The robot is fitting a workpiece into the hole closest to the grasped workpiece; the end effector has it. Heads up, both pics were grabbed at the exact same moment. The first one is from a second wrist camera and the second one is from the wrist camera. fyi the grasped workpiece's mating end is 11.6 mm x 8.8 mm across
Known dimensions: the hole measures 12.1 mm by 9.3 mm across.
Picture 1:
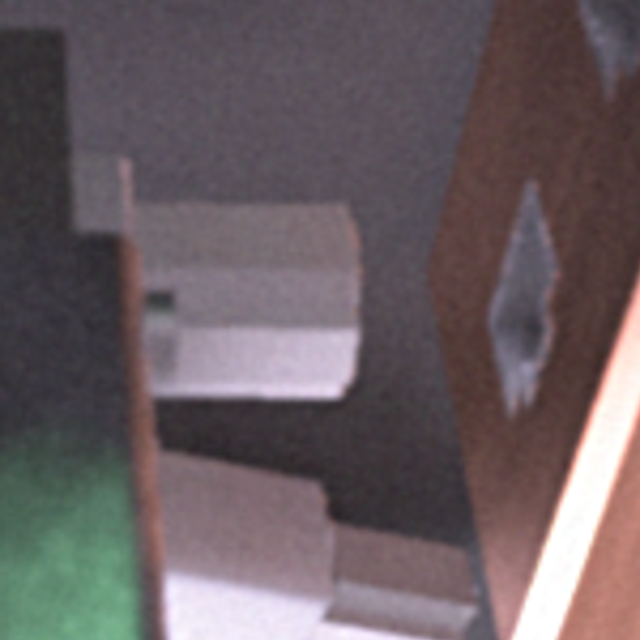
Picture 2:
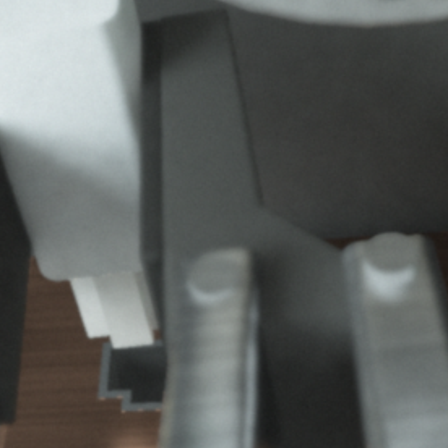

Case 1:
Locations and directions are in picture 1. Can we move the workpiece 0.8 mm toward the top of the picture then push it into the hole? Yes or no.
No. Roll the workpiece 2.9° clockwise, as seen from its tail end. Then make that move, and slide it straight in.
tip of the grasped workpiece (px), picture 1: x=346, y=301
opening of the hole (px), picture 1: x=521, y=296
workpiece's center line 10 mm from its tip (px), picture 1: x=200, y=300
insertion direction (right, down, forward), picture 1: [1.00, 0.04, 0.04]
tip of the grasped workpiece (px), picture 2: x=134, y=313
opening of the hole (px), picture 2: x=152, y=367
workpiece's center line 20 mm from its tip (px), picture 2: x=103, y=206
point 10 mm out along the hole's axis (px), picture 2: x=142, y=320
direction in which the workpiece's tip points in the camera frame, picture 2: [0.17, 0.76, 0.62]
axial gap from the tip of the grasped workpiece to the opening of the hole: 11.9 mm
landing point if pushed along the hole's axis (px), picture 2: x=147, y=370
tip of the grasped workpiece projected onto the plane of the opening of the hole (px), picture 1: x=520, y=307
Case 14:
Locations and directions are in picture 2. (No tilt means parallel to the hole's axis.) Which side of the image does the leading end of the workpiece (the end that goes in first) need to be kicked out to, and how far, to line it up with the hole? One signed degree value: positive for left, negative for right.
2.0°
